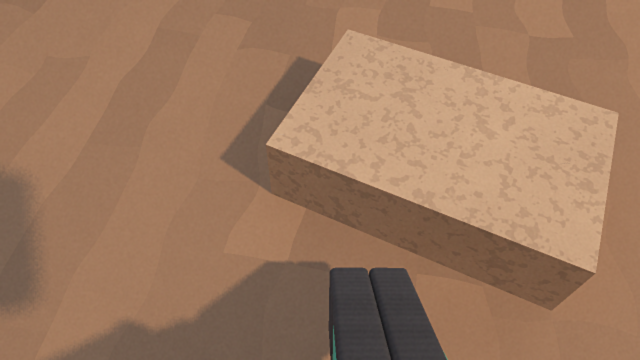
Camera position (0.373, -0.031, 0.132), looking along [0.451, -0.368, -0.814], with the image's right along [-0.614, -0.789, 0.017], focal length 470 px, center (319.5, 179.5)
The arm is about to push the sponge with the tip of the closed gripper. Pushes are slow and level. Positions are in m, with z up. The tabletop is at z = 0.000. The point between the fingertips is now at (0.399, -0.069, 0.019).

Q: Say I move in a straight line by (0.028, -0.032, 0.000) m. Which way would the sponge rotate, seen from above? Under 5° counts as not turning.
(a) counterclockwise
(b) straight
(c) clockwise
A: c
